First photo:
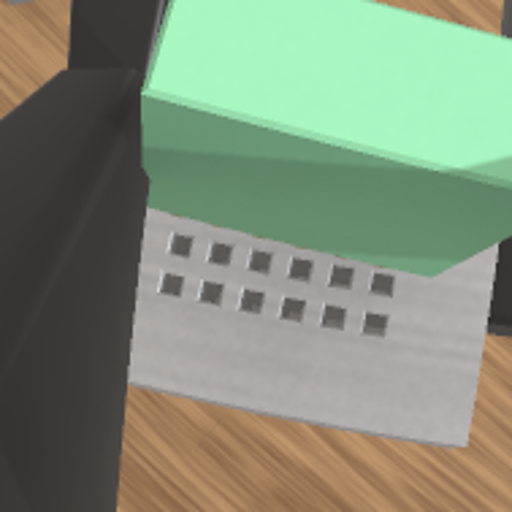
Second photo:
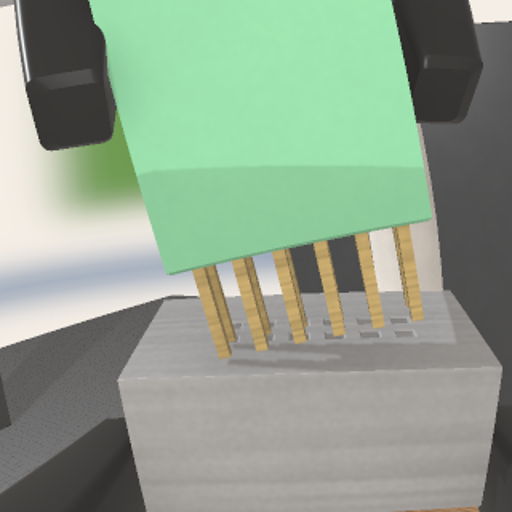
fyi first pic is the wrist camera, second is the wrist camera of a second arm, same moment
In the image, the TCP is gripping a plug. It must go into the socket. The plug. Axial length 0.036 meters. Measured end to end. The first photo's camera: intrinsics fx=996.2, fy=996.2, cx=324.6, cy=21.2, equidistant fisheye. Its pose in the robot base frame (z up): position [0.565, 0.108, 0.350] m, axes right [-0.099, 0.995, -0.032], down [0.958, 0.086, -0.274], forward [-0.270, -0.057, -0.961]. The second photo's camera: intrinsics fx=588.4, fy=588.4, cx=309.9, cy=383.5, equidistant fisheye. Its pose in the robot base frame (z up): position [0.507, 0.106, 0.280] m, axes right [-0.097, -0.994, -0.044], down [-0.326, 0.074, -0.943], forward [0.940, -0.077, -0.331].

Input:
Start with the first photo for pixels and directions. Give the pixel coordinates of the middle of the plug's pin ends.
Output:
[285, 217]
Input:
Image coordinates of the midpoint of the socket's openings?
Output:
[275, 284]
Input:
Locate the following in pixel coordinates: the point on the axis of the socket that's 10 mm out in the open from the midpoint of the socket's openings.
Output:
[267, 262]
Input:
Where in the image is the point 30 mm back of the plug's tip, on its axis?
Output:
[355, 111]
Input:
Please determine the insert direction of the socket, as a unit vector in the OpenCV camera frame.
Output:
[0.02, 0.42, 0.91]
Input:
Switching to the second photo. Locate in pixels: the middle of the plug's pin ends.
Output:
[320, 329]
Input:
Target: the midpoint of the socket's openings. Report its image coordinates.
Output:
[317, 328]
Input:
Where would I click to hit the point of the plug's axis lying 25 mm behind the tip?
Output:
[254, 53]
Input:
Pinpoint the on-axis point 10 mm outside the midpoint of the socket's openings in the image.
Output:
[314, 231]
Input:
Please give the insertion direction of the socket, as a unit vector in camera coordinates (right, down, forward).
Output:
[0.03, 0.88, 0.47]
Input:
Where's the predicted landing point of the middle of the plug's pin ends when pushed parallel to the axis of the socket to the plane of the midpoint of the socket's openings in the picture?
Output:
[320, 350]
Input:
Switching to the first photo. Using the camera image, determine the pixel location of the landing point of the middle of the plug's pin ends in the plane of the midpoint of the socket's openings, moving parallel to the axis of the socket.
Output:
[286, 223]
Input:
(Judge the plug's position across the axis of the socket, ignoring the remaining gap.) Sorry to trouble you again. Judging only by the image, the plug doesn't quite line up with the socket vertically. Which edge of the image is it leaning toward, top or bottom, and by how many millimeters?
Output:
Top, 5.4 mm
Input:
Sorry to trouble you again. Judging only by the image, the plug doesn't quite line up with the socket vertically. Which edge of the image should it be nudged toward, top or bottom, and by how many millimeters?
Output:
Bottom, 5.4 mm
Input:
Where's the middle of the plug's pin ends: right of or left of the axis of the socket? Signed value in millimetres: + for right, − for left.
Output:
+0.8
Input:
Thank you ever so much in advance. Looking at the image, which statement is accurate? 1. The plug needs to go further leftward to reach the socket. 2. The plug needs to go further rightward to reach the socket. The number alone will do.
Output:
1
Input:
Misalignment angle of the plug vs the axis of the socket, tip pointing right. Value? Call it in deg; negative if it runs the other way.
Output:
-10.5
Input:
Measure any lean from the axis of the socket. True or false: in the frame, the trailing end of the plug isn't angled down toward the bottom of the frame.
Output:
False
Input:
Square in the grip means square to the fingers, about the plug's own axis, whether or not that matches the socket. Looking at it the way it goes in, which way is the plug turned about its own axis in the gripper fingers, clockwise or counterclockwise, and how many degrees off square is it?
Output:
13.3° clockwise
